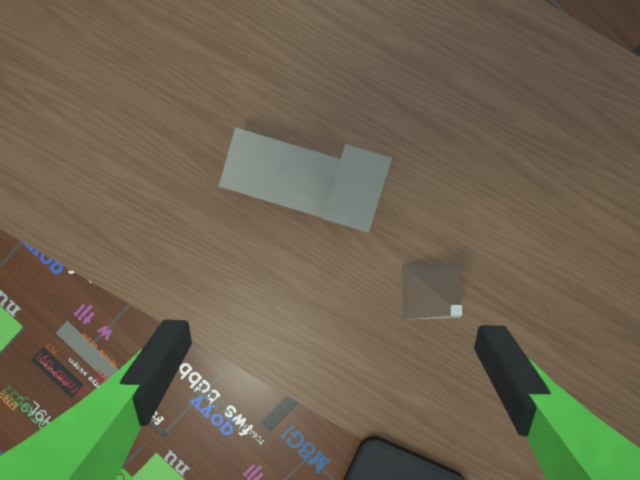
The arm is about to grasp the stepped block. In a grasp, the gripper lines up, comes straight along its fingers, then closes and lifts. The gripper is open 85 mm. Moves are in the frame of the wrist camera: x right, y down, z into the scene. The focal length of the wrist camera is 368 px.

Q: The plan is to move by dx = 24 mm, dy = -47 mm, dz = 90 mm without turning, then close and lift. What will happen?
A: It's held firmly, and lifts cleanly.

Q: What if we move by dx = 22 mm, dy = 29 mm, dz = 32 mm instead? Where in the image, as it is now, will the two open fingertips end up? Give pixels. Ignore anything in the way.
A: [276, 386] and [499, 391]

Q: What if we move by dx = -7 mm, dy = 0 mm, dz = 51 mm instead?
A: [215, 303] and [408, 306]

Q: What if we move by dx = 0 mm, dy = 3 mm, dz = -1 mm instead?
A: [189, 342] and [477, 348]

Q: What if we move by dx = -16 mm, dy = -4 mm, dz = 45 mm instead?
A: [190, 297] and [392, 300]

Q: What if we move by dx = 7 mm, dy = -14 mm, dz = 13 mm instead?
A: [225, 281] and [479, 285]

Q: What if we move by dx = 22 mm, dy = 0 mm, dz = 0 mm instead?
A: [265, 332] and [551, 337]

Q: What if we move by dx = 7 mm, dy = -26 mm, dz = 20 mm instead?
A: [230, 244] and [471, 247]

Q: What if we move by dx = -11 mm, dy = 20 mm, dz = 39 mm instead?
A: [198, 357] and [408, 362]
